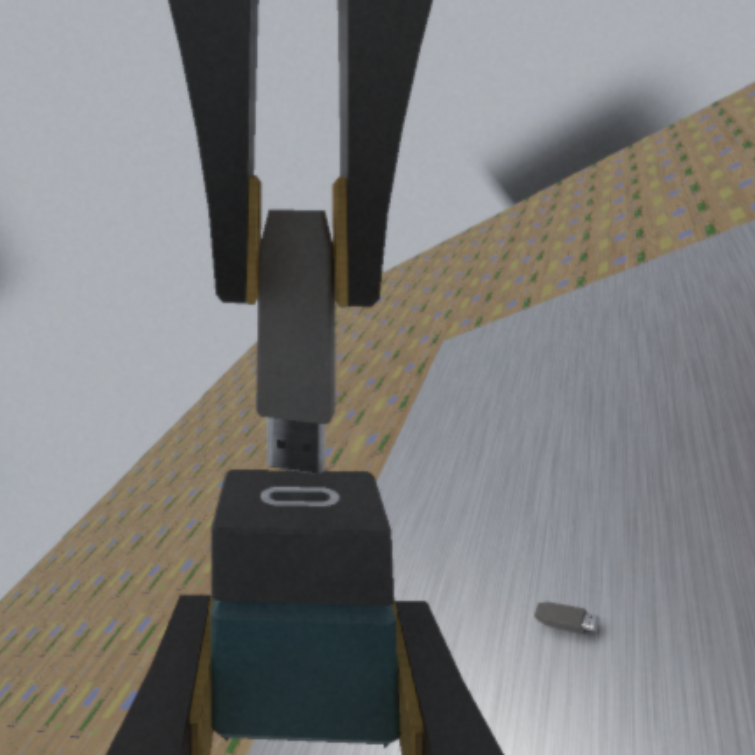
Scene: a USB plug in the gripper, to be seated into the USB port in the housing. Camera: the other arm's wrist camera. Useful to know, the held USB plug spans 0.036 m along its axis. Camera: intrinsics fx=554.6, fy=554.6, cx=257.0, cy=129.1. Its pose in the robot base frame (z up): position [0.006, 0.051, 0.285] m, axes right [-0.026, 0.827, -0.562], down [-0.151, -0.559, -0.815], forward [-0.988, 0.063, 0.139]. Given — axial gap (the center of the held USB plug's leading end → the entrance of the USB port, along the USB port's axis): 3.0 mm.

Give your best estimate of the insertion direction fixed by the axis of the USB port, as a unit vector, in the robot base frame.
[0.00, -0.55, -0.83]

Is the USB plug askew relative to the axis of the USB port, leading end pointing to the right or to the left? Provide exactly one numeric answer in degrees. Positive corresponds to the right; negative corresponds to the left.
-2

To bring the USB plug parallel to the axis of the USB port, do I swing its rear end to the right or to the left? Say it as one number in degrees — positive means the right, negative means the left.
-2

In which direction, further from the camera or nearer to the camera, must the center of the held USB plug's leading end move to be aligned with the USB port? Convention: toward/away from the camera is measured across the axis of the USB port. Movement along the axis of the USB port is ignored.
Nearer

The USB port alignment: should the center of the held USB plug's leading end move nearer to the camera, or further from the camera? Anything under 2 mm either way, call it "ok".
ok

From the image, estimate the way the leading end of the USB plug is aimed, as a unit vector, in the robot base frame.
[0.02, -0.58, -0.82]

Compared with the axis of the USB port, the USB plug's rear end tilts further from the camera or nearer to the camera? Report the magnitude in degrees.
1° further

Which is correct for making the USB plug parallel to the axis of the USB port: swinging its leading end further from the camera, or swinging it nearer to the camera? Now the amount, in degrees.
1° further

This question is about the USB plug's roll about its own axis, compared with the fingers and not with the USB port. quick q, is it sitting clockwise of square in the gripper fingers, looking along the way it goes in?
yes

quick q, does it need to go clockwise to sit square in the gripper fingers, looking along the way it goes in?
no

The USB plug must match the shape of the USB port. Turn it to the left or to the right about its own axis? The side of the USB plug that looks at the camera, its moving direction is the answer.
Right

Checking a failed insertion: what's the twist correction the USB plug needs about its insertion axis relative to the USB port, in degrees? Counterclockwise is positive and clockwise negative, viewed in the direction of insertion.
13°

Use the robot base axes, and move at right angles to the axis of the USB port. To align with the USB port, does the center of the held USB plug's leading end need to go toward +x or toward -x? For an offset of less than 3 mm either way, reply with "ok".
ok

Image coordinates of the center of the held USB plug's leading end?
(295, 468)

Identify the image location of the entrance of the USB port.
(299, 496)

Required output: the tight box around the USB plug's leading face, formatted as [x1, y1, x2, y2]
[266, 461, 324, 474]

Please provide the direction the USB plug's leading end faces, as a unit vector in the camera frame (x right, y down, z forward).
[-0.02, 0.99, -0.17]

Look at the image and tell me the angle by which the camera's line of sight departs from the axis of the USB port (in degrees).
65

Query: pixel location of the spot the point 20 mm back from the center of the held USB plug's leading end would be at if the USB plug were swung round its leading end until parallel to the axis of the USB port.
(292, 320)

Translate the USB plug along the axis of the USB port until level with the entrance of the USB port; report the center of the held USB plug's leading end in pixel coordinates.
(296, 491)
